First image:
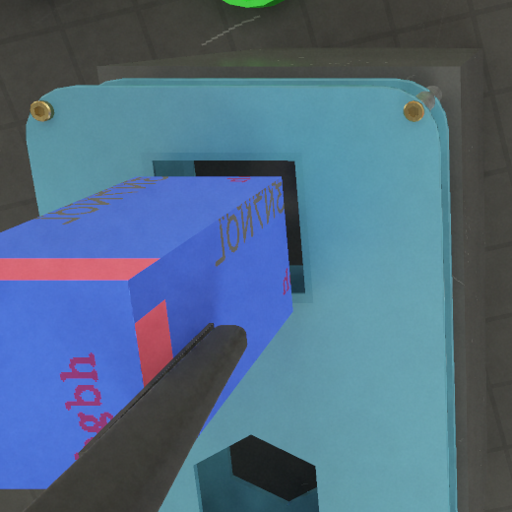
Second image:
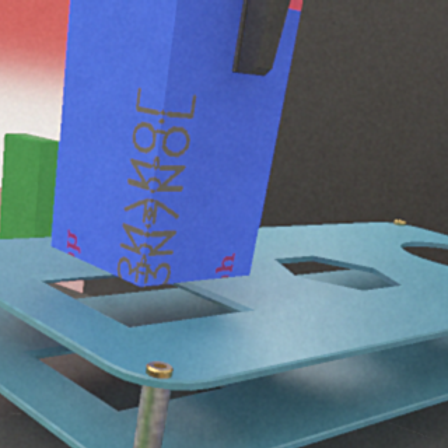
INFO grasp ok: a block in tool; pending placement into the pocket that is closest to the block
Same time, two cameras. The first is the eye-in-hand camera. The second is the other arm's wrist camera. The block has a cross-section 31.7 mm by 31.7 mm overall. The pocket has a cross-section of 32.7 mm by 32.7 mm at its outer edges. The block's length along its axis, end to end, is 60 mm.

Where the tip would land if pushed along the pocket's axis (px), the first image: (230, 235)
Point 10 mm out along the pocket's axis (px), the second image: (146, 248)
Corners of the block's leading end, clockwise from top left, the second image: (51, 246), (157, 240), (249, 275), (140, 286)
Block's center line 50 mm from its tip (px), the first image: (74, 353)
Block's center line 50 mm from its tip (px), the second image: (183, 7)
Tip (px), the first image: (216, 245)
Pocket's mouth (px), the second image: (140, 292)
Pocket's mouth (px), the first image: (229, 230)
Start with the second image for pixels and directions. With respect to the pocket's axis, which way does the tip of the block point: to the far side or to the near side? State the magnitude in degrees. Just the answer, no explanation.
0 degrees
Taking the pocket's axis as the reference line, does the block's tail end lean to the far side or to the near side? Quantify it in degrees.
0 degrees
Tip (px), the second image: (149, 260)
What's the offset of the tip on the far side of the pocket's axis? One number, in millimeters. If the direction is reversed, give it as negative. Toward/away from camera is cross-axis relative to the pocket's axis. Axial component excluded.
1.0
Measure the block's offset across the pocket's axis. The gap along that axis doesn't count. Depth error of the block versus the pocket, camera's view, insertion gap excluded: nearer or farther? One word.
farther
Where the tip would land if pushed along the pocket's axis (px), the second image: (145, 292)
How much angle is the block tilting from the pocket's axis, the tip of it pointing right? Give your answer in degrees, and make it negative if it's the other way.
0
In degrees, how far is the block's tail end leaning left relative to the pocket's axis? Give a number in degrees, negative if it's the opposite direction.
0
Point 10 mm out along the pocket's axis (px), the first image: (210, 243)
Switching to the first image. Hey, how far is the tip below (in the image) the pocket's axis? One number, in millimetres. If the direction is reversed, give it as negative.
1.4
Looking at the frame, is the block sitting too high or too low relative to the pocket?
Too low
